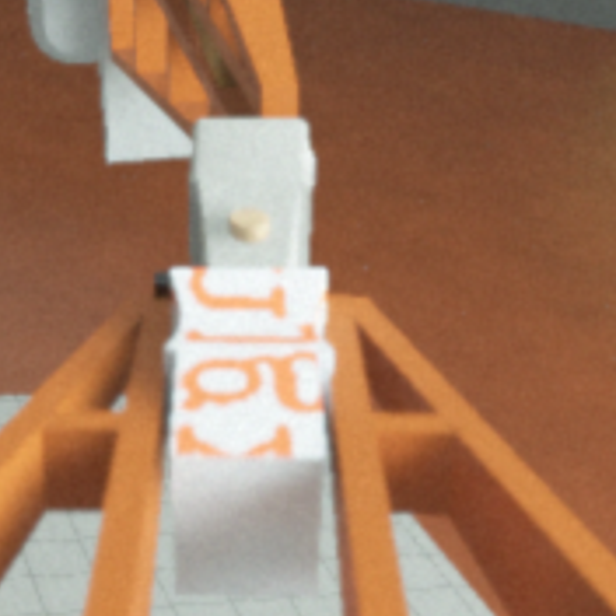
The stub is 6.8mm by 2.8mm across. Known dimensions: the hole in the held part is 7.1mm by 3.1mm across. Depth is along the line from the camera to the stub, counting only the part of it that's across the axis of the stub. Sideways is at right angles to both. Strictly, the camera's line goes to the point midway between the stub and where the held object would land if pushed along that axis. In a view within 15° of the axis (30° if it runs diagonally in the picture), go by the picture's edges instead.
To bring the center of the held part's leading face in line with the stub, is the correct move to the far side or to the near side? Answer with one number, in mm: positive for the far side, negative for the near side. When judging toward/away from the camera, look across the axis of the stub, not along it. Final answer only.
2.5
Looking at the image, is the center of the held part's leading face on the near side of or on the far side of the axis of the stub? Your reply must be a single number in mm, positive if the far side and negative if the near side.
-2.5
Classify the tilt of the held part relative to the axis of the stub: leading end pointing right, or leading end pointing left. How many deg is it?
Right, 10°
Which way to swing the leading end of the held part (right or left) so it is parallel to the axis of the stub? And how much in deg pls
Left, 10°
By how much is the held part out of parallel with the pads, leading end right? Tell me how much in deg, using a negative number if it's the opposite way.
0
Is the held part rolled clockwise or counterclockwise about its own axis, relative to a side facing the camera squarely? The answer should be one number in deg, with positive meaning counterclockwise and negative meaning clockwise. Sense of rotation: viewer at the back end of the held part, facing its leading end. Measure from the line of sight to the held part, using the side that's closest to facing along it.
0
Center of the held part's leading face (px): x=249, y=184
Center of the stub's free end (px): x=303, y=177
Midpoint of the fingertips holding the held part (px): x=248, y=314
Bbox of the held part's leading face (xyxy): [193, 117, 306, 247]
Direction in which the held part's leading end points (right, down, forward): [0.01, -0.55, 0.83]
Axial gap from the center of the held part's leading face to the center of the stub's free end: 1.2 mm
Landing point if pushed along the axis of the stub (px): x=247, y=179
